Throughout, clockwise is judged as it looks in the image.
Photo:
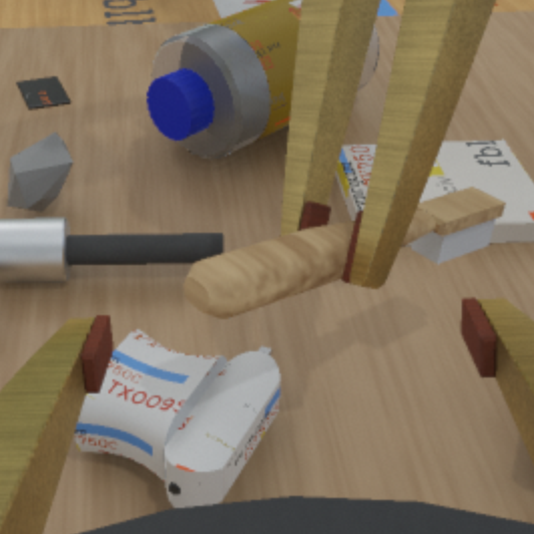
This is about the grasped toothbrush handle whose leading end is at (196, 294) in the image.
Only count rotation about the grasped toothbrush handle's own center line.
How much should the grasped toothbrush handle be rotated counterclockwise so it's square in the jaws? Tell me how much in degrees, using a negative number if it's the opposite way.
17

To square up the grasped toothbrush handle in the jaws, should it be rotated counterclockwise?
Yes
